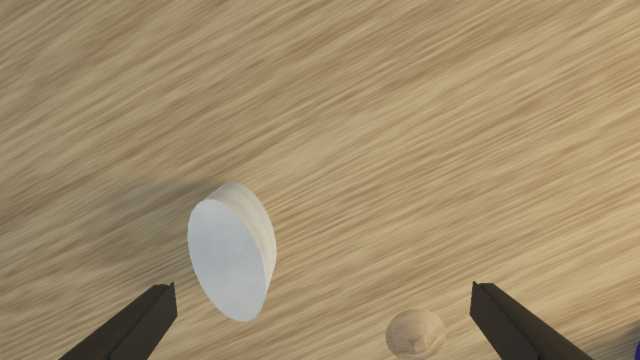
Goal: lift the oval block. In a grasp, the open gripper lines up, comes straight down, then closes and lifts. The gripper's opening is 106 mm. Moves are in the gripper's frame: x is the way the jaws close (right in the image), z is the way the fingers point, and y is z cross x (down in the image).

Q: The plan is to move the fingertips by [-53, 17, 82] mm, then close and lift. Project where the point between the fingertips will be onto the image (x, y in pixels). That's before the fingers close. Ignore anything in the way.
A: [237, 248]

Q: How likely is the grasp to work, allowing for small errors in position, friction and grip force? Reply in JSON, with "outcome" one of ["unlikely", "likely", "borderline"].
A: {"outcome": "likely"}
